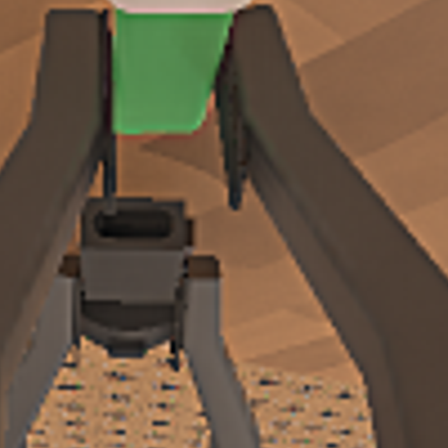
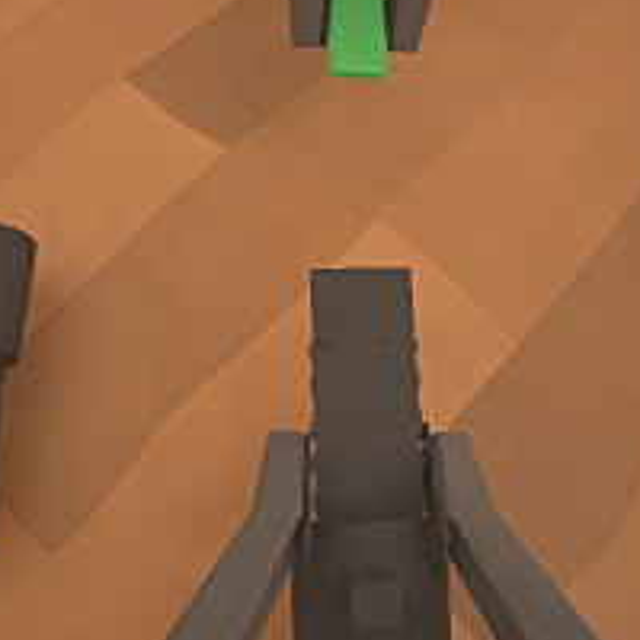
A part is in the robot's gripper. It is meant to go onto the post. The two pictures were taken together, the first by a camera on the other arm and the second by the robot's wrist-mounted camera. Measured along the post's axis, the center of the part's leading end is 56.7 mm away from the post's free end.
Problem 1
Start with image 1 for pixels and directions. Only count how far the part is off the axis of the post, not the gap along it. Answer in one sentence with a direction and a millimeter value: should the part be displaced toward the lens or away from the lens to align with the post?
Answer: It should be displaced 1.8 mm away from the lens.
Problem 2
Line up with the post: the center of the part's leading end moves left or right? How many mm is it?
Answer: 0.3 mm right
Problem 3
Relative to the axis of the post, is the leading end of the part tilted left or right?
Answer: Left
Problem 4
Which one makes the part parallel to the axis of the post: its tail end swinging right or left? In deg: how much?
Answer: 2° left
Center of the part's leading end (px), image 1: [133, 223]
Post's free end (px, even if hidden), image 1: [154, 120]
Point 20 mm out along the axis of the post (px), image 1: [147, 160]
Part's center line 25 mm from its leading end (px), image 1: [131, 252]
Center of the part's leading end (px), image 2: [359, 275]
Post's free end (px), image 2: [358, 75]
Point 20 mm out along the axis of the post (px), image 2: [359, 140]
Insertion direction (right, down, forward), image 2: [0.02, -0.94, 0.33]
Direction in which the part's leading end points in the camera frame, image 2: [-0.02, -0.94, 0.33]
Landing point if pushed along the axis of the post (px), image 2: [356, 72]
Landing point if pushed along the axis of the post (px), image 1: [151, 129]
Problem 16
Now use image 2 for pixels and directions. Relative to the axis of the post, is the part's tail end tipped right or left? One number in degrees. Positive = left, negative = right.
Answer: -2
